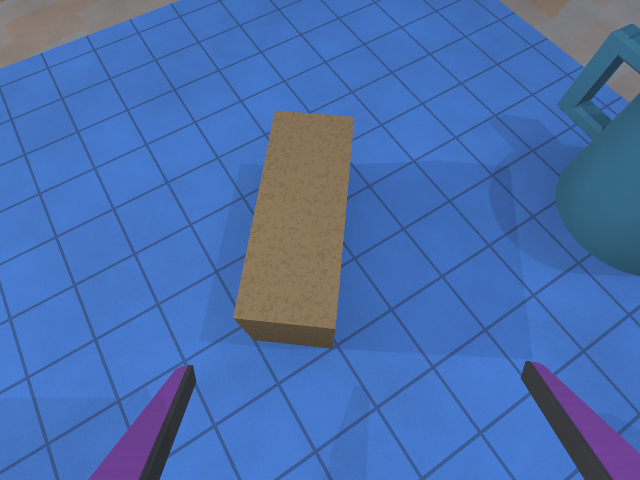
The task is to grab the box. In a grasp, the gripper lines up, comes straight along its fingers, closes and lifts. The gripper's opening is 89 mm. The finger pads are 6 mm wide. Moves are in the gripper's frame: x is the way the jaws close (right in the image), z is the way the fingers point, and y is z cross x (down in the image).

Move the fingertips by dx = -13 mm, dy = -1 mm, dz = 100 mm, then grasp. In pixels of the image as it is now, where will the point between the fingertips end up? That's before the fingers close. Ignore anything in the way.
(313, 223)

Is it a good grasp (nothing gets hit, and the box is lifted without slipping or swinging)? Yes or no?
Yes
